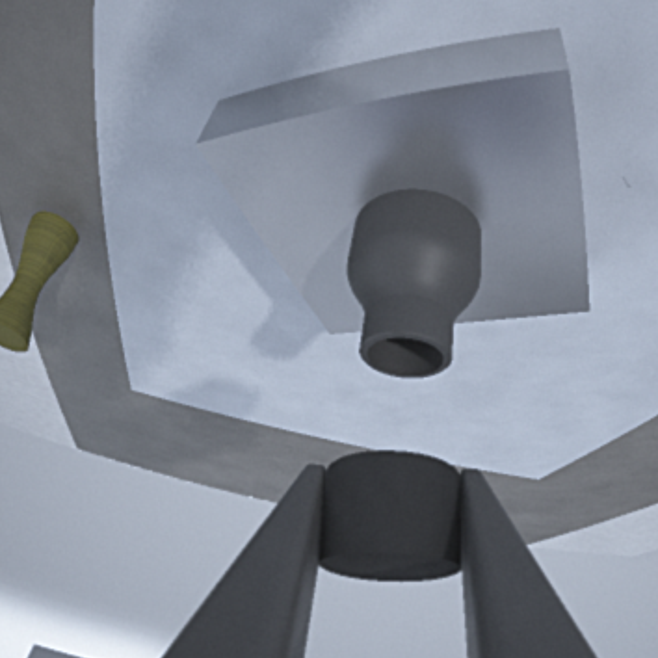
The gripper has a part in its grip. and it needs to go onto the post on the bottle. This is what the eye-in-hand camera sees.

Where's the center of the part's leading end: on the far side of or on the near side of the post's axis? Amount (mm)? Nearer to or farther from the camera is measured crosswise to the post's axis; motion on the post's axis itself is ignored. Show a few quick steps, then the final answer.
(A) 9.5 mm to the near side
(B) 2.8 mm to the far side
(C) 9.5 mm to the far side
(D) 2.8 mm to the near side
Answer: Leading end at [392, 476], post at [405, 357]
Gap along the axis ≈ 39.9 mm
Pushed straight on, it lands at [406, 341]
Its miss has a component of 16.2 px to the near side
Scale that way ≈ 1.71 px/mm
Offset = 16.2 / 1.71 = 9.5 mm
Final answer: A
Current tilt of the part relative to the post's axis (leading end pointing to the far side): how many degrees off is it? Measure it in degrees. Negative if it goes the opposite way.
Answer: +4
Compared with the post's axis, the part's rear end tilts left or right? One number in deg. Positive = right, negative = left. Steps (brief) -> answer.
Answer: Leading end at [392, 476]
20 mm back along its center line: [390, 552]
If it were straight, that would be at [385, 553]
The difference has a component of 4.6 px right
At about 4.17 px/mm, that's 4.6 / 4.17 = 1.1 mm
Its rear end leans asin(1.1 / 20) = 3° that way, so its leading end points left
Final answer: +3
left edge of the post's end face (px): [360, 353]
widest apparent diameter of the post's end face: 90 px
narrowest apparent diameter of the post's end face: 44 px
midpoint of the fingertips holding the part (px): [392, 486]
